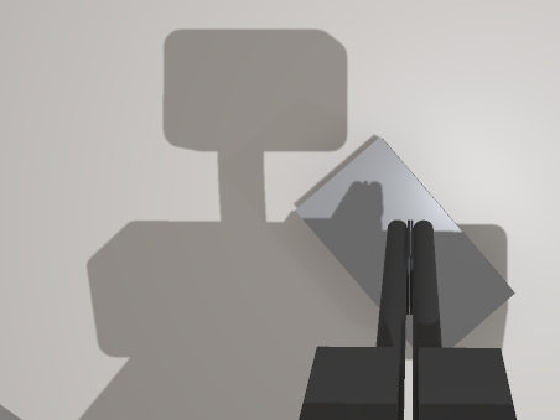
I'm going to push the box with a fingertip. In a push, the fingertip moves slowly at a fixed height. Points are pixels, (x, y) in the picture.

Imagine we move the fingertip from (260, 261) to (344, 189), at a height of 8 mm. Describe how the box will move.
It slides, and turns clockwise by about 20° (seen from above).
